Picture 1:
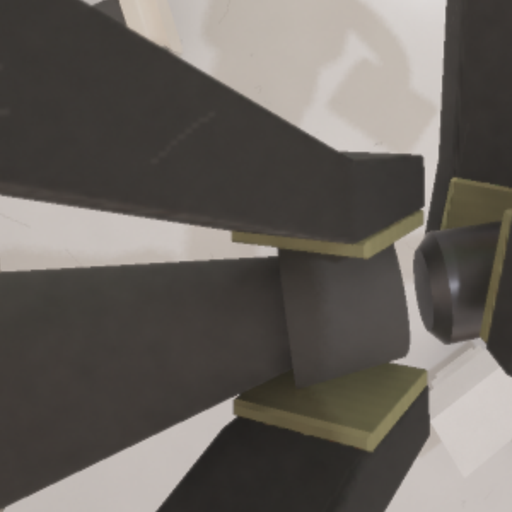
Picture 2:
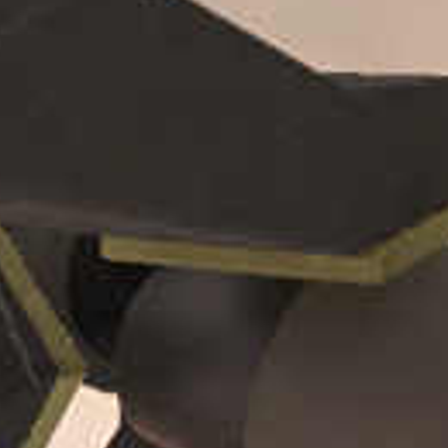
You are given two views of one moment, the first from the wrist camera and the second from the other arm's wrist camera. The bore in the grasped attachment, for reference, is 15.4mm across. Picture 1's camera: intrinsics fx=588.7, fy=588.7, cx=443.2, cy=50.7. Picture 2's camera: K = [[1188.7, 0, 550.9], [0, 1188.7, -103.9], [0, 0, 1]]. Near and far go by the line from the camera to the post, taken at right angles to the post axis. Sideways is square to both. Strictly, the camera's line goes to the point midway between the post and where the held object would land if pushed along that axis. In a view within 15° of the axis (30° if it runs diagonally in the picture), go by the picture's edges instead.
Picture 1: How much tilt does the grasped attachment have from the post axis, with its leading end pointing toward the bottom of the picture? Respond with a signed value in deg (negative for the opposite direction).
-4.0

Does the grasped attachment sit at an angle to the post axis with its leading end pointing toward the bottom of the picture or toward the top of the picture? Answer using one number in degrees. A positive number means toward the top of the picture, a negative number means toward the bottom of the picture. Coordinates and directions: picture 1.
4.0

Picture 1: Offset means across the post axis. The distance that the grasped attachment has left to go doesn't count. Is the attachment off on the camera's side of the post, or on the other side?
the other side

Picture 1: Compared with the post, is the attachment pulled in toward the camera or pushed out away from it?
Pushed out
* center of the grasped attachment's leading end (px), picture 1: (391, 282)
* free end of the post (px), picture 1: (422, 289)
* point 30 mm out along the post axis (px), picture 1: (188, 332)
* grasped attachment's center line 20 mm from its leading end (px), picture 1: (247, 320)
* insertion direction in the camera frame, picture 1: [0.96, -0.06, 0.28]
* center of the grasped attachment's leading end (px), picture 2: (161, 264)
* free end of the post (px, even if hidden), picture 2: (187, 336)
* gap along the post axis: 3.4 mm
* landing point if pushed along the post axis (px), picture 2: (187, 271)
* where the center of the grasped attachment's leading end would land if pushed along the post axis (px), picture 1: (414, 278)
